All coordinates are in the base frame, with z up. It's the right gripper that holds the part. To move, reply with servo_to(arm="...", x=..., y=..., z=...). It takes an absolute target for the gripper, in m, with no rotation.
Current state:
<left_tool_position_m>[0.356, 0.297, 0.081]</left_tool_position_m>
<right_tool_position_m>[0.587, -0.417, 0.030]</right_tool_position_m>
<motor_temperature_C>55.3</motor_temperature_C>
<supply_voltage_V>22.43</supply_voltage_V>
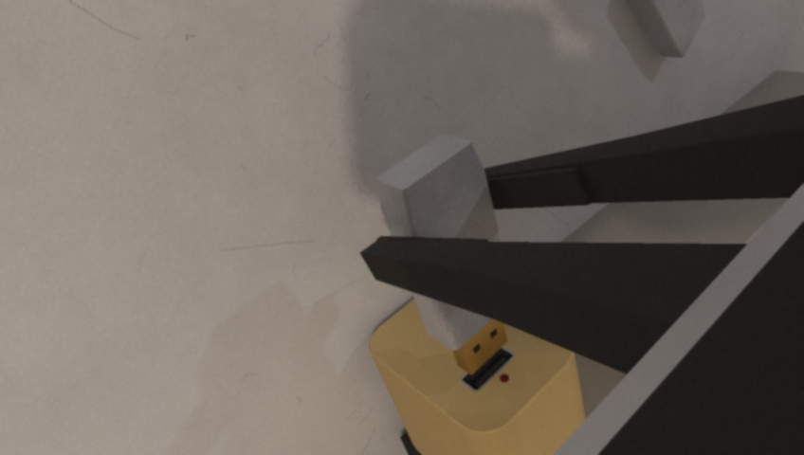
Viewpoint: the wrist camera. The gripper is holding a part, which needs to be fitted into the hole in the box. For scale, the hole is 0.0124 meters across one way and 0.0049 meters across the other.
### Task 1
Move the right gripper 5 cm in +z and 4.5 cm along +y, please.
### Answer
servo_to(arm="right", x=0.587, y=-0.372, z=0.080)
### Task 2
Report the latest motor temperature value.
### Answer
55.3 C
